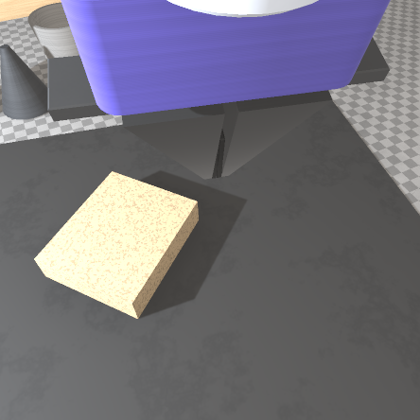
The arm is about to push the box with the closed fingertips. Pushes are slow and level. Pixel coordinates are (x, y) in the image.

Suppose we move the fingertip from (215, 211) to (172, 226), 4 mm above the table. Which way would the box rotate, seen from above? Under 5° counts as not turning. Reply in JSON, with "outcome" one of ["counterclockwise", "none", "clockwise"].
{"outcome": "none"}

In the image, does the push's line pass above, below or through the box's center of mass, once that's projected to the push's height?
Through it

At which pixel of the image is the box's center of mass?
(123, 237)
